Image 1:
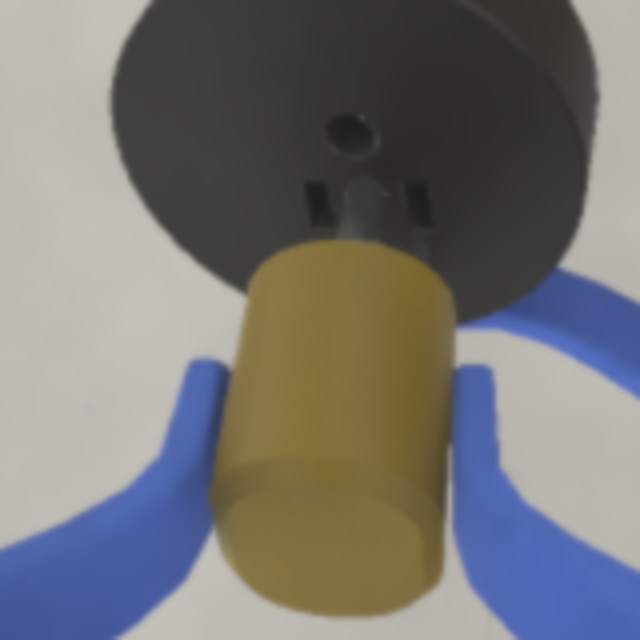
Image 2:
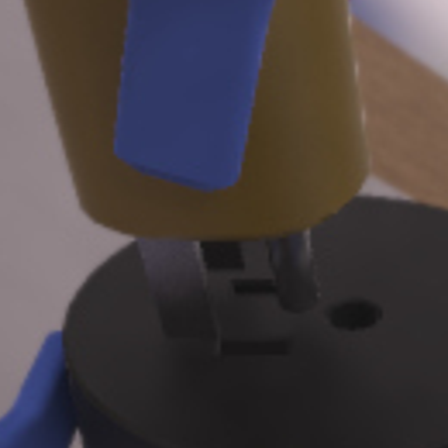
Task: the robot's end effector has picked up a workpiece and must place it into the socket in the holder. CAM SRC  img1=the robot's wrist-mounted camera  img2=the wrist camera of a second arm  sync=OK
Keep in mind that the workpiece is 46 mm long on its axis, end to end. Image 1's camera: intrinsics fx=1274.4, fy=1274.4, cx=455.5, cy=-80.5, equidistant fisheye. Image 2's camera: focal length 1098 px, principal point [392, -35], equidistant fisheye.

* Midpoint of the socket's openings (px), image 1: [360, 175]
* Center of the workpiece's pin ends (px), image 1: [367, 222]
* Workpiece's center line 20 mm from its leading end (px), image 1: [351, 352]
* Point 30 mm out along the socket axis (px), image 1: [294, 358]
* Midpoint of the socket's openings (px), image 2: [302, 314]
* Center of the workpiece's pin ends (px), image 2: [250, 302]
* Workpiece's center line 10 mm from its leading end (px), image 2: [234, 232]
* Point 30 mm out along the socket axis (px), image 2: [287, 73]
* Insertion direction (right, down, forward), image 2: [0.02, 0.97, 0.25]
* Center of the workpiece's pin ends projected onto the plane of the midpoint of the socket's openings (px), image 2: [252, 316]
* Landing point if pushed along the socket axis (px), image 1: [371, 211]
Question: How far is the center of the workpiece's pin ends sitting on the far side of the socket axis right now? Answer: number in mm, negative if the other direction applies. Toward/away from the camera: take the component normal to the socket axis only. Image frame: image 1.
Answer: 5.2
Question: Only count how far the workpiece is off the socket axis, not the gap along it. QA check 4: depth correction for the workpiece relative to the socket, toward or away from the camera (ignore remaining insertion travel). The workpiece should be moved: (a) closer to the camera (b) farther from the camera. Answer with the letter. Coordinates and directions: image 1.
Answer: a
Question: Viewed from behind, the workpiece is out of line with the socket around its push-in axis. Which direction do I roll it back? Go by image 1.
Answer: Counterclockwise
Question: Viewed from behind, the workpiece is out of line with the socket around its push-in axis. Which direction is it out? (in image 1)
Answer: Clockwise
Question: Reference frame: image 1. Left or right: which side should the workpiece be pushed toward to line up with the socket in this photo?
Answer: left
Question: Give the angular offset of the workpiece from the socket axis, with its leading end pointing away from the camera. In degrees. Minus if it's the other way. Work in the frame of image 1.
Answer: -2
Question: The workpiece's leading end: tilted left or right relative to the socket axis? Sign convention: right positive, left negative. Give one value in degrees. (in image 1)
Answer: -8
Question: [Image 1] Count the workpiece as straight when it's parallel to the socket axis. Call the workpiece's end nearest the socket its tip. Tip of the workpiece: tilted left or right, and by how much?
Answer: Left by 8°
